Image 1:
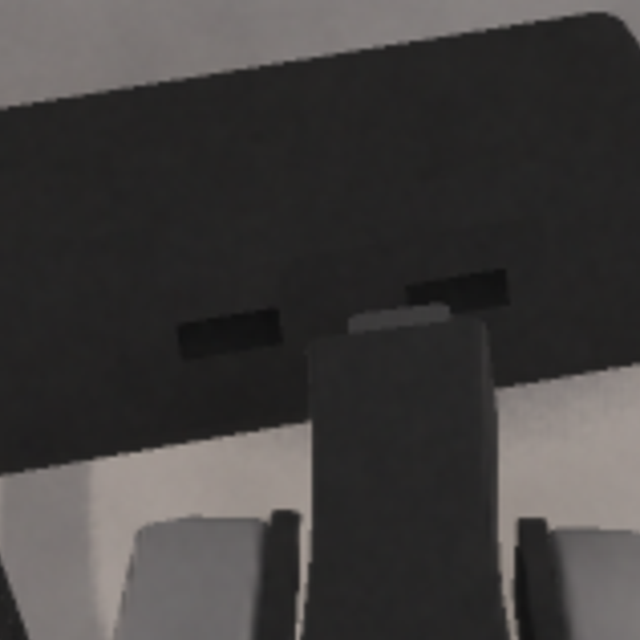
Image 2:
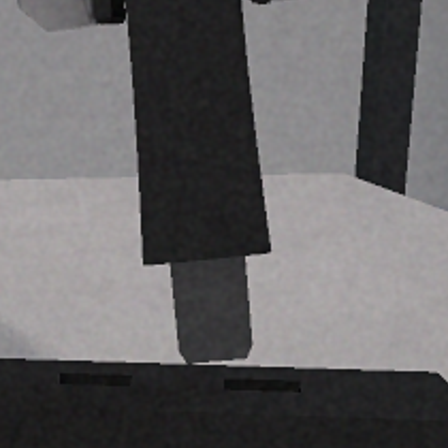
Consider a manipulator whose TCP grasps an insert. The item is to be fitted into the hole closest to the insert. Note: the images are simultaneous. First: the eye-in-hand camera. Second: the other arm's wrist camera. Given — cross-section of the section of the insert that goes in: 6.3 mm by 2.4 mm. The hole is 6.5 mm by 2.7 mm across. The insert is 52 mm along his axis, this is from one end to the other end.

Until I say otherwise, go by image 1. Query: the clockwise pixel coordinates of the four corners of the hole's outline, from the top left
(405, 285), (506, 268), (509, 305), (409, 322)

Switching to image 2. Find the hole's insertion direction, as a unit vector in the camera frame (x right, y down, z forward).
[0.00, 0.92, 0.39]

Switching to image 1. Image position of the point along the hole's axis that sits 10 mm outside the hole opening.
(486, 374)

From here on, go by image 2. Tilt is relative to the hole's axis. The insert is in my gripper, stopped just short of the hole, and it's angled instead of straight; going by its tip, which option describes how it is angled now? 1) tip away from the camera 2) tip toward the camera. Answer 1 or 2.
2

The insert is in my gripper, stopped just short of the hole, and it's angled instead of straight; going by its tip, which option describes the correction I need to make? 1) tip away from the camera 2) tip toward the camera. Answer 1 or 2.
1

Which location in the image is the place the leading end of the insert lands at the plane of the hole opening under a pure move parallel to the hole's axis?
(216, 383)

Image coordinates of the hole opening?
(262, 385)

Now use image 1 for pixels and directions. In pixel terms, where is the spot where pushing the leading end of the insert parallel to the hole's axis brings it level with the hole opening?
(396, 305)

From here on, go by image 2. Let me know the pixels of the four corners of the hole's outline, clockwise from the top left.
(224, 378), (299, 380), (300, 392), (224, 389)

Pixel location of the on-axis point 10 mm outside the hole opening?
(268, 273)

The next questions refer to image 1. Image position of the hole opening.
(457, 295)

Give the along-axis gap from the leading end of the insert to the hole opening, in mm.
2.3 mm

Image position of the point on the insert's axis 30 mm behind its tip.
(407, 569)

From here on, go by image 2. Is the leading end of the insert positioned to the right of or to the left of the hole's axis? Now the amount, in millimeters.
left, 4.0 mm

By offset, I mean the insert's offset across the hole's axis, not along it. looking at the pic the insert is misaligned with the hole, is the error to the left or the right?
to the left

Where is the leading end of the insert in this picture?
(216, 358)

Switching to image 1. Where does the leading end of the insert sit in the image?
(401, 323)

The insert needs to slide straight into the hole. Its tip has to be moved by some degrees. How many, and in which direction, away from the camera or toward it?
7.3 degrees, toward the camera.

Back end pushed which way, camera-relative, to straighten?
Away from the camera.

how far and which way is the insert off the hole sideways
3.9 mm left

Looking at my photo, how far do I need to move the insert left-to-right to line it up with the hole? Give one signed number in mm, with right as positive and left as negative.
+3.9 mm
